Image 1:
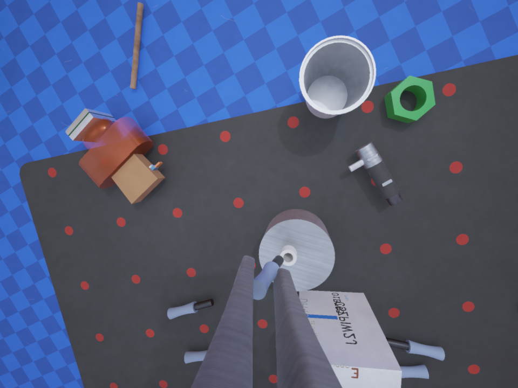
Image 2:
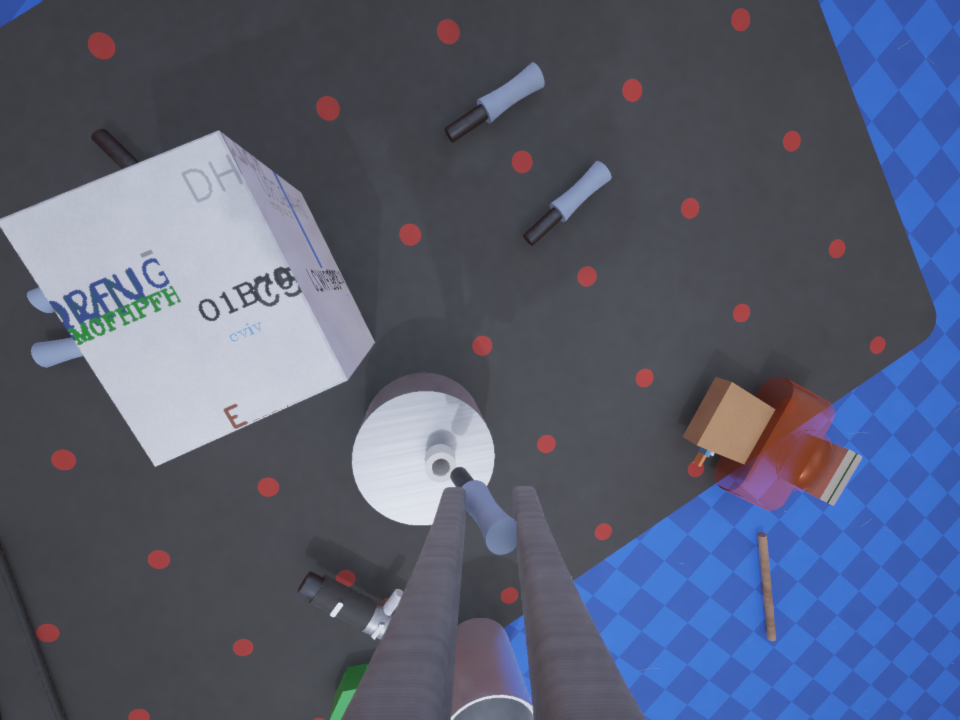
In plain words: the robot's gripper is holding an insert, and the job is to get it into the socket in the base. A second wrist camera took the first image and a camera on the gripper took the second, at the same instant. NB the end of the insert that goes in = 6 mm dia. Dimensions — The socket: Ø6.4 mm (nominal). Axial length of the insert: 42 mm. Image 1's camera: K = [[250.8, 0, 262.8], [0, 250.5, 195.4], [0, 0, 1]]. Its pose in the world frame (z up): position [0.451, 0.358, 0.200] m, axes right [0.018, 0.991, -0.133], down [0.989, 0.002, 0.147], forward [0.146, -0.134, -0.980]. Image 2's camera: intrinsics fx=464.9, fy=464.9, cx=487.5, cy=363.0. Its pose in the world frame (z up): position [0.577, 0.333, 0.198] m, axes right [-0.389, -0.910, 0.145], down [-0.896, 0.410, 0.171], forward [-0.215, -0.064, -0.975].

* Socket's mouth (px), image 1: (288, 257)
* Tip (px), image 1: (279, 259)
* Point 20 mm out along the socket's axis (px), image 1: (286, 271)
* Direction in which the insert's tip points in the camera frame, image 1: [0.31, -0.09, 0.95]
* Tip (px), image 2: (458, 474)
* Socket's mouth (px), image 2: (441, 467)
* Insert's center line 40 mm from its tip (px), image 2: (501, 532)
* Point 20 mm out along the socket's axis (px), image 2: (444, 492)
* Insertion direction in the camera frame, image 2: [-0.15, -0.17, 0.97]
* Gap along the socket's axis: 8 mm
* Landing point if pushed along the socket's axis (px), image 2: (456, 465)
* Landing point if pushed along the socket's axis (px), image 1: (280, 254)
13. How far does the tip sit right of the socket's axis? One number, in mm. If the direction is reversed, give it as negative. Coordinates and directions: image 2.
6
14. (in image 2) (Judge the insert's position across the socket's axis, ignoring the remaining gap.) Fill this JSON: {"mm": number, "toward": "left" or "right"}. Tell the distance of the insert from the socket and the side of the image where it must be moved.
{"mm": 6, "toward": "left"}
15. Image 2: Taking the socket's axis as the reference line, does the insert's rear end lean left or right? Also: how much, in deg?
Right, 11 degrees
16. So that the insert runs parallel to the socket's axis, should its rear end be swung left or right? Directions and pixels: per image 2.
Left
